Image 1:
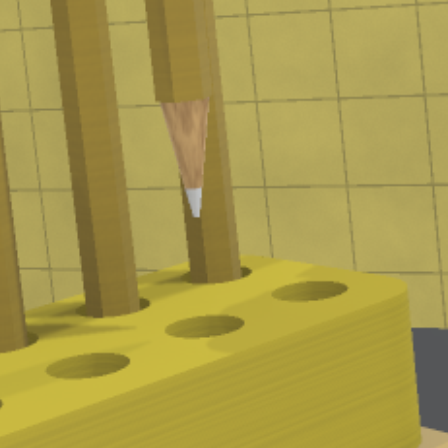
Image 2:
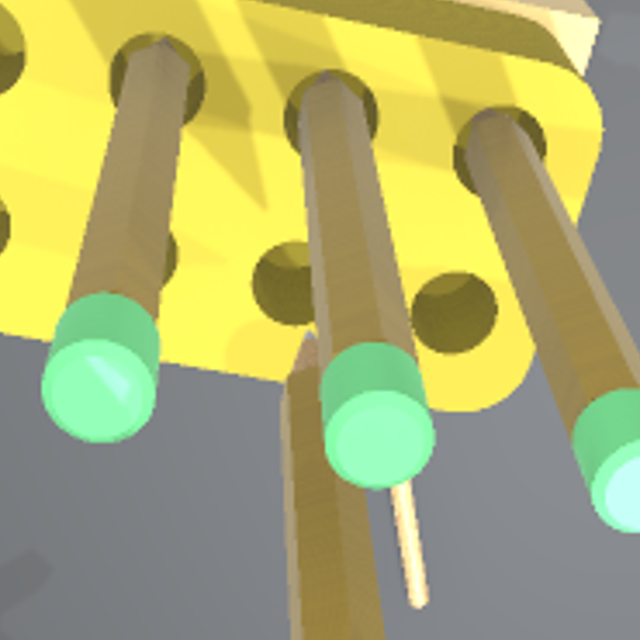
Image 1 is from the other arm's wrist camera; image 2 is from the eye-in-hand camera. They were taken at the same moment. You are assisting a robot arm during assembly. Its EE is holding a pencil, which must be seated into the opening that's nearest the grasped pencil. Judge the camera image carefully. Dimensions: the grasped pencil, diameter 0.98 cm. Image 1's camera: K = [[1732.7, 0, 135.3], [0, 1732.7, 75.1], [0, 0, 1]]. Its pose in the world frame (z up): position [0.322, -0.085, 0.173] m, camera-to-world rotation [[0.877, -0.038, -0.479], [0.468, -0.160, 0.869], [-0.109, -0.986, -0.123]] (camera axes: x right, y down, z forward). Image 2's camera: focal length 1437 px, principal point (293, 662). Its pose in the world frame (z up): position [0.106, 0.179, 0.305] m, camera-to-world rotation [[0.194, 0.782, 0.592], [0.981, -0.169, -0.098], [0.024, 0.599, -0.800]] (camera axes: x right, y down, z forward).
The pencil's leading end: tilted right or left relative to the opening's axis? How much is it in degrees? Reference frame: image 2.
0.4° left
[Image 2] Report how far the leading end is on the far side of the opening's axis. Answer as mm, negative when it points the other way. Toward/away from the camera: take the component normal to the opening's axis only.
-0.2
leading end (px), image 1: (196, 216)
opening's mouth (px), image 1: (204, 326)
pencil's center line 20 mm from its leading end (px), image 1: (184, 99)
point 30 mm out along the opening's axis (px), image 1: (185, 152)
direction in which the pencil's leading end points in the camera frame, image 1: [0.11, 0.99, 0.12]
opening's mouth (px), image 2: (295, 284)
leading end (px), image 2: (308, 333)
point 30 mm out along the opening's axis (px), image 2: (301, 369)
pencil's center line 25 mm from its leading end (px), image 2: (316, 413)
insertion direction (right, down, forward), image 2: [-0.02, -0.60, 0.80]
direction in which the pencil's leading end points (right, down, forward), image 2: [-0.03, -0.60, 0.80]
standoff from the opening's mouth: 18.6 mm
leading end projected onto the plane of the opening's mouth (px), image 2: (305, 282)
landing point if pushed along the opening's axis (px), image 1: (208, 324)
